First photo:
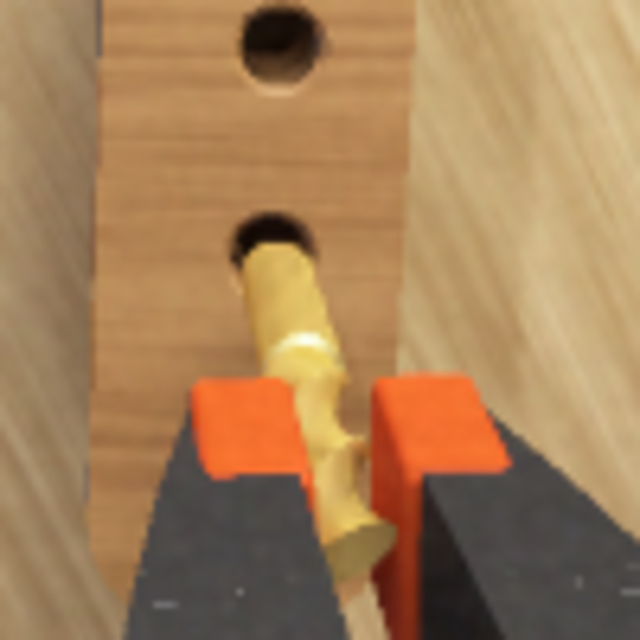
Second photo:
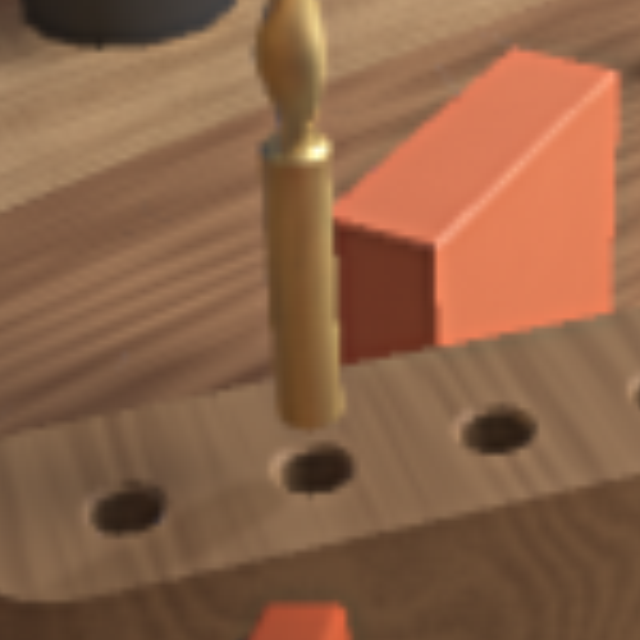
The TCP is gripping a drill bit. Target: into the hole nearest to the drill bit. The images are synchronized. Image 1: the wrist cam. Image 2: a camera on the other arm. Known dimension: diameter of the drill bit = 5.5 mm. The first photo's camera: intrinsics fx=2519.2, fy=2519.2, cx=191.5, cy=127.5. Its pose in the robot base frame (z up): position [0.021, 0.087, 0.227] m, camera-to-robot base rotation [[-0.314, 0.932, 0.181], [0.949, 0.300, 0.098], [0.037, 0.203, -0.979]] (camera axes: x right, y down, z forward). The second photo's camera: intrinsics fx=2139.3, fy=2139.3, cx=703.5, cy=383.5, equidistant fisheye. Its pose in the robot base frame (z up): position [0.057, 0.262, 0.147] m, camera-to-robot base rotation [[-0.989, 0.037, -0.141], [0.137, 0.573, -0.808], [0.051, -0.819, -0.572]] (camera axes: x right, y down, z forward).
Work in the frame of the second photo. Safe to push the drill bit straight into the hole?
Yes. It's lined up and straight, so push it straight in.
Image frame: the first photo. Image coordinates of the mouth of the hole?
(271, 257)
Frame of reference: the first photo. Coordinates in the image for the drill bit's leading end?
(276, 275)
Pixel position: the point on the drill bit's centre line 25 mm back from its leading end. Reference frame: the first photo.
(302, 371)
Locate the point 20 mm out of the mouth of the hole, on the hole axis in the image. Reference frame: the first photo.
(290, 329)
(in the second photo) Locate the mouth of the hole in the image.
(312, 467)
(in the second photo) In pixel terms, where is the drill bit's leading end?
(309, 415)
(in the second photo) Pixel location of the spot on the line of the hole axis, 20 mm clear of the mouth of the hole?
(299, 268)
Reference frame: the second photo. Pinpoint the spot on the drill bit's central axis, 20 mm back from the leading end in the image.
(297, 208)
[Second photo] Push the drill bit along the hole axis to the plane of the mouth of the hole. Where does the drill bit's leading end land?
(313, 467)
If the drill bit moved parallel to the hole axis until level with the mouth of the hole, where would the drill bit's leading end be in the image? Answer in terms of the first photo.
(271, 257)
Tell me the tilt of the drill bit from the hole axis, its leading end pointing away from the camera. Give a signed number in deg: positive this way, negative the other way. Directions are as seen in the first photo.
0
